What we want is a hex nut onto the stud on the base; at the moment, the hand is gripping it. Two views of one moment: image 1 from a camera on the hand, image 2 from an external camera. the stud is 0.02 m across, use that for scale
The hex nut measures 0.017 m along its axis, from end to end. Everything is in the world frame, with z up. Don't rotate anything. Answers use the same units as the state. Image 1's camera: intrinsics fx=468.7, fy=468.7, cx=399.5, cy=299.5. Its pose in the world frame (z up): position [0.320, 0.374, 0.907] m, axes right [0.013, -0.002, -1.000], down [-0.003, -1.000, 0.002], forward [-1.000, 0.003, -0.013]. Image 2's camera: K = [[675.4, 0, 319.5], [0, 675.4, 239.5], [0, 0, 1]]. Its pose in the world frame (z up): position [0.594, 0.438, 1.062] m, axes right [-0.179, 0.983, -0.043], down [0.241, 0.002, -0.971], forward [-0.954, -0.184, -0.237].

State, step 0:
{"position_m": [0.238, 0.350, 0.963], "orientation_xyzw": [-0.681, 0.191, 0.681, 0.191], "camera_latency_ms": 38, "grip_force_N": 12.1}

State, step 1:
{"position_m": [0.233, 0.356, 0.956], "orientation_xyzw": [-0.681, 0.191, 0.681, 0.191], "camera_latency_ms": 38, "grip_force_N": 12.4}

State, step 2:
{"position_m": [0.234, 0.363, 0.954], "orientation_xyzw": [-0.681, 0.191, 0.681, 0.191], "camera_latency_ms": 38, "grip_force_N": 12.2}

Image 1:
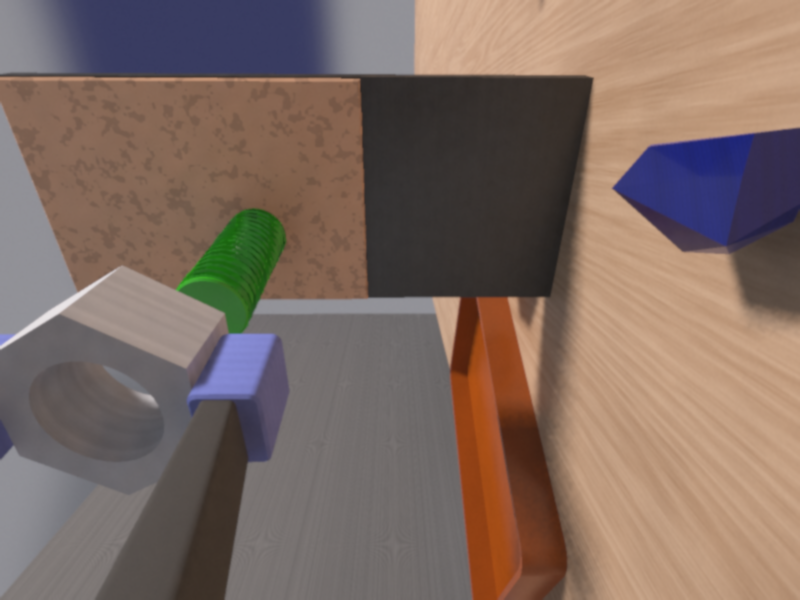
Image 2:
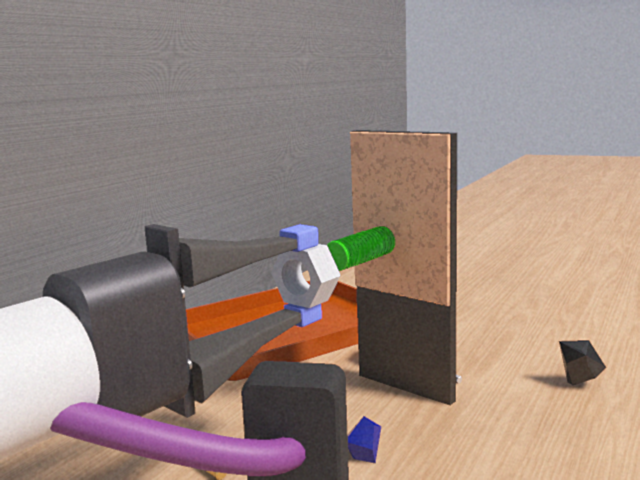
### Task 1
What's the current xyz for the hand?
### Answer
[0.234, 0.363, 0.954]
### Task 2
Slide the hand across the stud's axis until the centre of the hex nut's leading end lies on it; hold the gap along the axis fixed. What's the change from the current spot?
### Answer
[-0.005, -0.008, 0.000]
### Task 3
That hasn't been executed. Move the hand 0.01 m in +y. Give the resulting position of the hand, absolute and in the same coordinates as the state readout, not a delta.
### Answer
[0.234, 0.373, 0.954]
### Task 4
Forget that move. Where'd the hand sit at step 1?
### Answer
[0.233, 0.356, 0.956]
